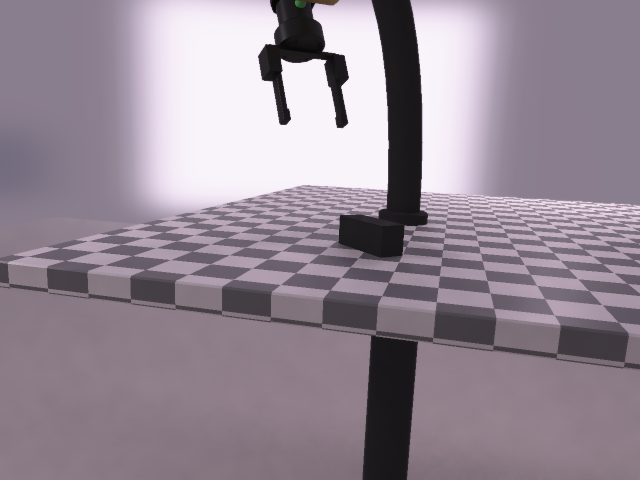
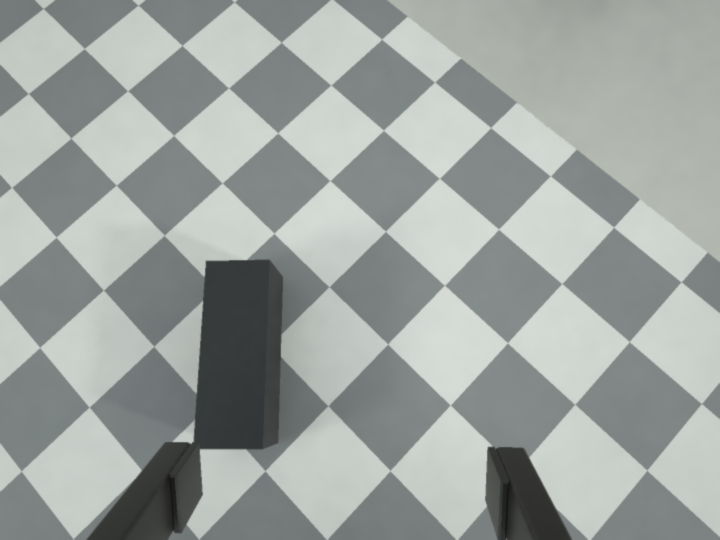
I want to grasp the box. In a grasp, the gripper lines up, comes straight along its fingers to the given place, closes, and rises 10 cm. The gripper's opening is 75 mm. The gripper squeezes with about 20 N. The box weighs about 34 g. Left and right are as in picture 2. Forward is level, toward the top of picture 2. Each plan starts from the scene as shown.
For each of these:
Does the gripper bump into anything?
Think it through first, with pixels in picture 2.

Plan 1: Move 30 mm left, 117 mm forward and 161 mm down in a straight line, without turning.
Path of the gripper's tip: [342, 470] to [315, 238]
Height above the table: 161 mm to 0 mm
After 148 mm, a finger hits the box at [248, 282].
Answer: Yes

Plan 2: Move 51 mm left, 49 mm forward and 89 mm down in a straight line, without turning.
Path of the gripper's tip: [342, 470] to [246, 330]
Height above the table: 161 mm to 72 mm
Nothing is in the way.
Answer: No
